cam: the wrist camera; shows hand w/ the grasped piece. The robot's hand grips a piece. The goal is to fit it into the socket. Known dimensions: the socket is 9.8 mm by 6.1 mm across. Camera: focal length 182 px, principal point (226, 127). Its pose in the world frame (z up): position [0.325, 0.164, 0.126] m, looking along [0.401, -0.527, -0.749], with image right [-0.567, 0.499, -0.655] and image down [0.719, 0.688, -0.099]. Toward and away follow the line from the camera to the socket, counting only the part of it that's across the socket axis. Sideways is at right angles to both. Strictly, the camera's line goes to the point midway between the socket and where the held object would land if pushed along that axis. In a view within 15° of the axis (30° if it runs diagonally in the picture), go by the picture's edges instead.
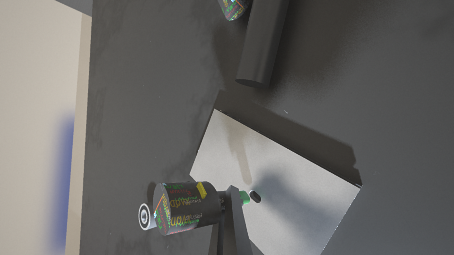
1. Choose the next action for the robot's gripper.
Tilt the piece's back end 7 degrees toward the bottom of the picture and 6 degrees nearer to the camera, pivoting on its tip. Roll it 11 degrees anticlockwise, as seen from its back end. Move the piece 2 mm toward the bottom of the picture and 3 mm nearer to the camera. Then slide it straight in.
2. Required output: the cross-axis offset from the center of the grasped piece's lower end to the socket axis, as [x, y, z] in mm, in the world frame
[-2.6, 2.8, 0.0]
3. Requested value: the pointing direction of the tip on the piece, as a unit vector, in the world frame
[-0.06, 0.15, -0.99]
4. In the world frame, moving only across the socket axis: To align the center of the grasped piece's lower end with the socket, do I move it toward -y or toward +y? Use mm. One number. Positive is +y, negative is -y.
3
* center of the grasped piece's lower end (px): (245, 196)
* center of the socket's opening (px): (254, 196)
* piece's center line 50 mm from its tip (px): (179, 205)
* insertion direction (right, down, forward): [0.66, 0.10, 0.75]
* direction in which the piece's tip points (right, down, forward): [0.75, 0.16, 0.64]
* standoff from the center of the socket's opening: 6 mm
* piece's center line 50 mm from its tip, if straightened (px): (186, 216)
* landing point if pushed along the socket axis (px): (250, 195)
